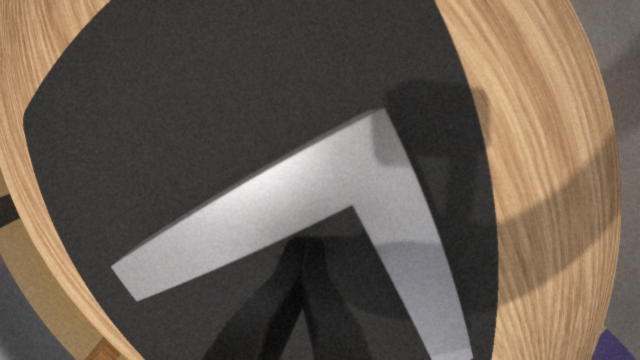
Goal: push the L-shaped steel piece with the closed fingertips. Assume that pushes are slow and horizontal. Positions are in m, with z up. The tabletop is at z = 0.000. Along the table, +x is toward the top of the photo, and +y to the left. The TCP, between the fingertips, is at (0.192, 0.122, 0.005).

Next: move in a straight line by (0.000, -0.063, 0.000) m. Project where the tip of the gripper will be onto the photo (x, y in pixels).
(422, 254)

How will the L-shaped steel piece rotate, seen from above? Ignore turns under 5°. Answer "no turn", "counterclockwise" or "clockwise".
no turn

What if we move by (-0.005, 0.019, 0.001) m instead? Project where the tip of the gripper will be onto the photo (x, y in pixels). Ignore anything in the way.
(271, 265)

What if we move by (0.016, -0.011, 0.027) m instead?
(328, 259)

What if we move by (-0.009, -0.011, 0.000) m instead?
(327, 271)
